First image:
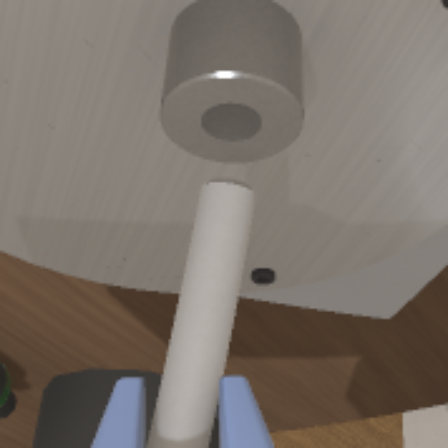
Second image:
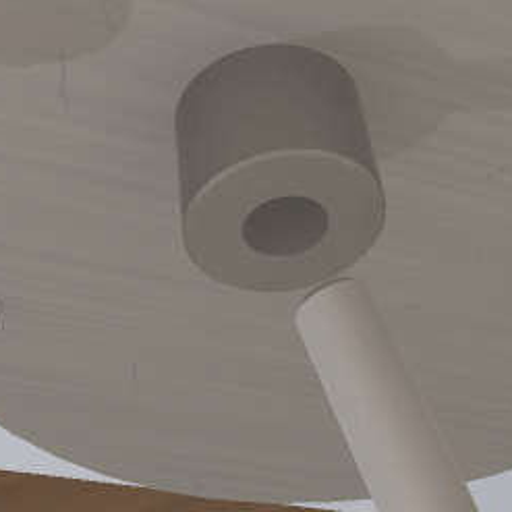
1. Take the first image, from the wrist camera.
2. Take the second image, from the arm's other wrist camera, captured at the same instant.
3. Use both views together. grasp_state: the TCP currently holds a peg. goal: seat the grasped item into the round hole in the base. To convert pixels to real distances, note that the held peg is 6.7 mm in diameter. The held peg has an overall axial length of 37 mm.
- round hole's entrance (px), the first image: (231, 122)
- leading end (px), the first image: (229, 185)
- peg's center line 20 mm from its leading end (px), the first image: (198, 346)
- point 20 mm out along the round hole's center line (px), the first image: (222, 263)
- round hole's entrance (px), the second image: (286, 226)
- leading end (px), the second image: (328, 295)
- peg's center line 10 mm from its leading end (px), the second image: (378, 404)
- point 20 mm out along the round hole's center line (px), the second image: (318, 433)
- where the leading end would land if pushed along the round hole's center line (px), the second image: (315, 225)
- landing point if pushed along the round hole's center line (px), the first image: (232, 135)
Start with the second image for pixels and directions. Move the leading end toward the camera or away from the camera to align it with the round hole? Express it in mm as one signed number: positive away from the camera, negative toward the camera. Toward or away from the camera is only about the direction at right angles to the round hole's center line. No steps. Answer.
-0.5
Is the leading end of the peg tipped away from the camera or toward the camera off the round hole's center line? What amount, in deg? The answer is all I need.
toward, 11°
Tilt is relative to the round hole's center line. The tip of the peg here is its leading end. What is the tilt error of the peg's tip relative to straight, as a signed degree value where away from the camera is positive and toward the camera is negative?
-11°
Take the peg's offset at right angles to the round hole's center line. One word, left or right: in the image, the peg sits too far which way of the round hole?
right
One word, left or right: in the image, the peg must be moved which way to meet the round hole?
left
